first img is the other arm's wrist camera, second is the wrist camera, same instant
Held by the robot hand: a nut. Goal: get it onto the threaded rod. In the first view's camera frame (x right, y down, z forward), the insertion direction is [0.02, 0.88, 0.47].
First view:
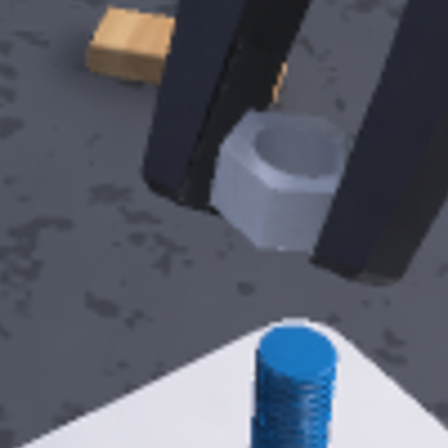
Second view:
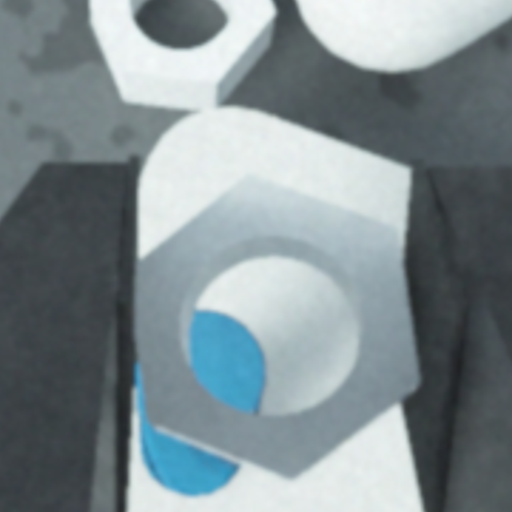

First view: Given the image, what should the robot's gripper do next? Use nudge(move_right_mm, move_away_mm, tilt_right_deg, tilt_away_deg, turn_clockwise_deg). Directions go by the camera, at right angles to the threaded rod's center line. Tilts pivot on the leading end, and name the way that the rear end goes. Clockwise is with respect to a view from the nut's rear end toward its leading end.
nudge(3.4, -4.3, -7, -5, 0)
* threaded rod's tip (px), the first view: (297, 350)
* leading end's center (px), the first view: (284, 210)
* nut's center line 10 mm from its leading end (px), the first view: (298, 152)
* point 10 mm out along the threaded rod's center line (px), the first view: (301, 298)
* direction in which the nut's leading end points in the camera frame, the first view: [-0.12, 0.90, 0.42]
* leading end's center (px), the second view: (272, 340)
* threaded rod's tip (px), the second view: (201, 370)
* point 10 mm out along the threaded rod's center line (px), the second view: (204, 344)
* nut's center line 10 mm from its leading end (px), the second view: (270, 326)
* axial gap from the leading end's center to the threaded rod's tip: 22.2 mm
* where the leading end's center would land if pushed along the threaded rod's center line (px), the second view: (256, 398)
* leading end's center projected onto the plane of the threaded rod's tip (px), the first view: (275, 327)
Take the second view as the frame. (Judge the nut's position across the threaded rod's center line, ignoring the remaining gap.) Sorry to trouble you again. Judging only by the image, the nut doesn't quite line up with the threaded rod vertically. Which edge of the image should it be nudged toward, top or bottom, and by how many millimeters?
Top, 2.6 mm
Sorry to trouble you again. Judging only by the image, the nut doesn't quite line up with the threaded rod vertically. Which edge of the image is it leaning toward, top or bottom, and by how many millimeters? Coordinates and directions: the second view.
Bottom, 2.6 mm
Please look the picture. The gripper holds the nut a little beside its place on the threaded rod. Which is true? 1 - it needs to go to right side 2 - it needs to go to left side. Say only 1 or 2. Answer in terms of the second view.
2
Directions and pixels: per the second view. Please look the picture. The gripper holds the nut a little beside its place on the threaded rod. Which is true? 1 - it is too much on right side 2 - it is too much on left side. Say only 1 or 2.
1
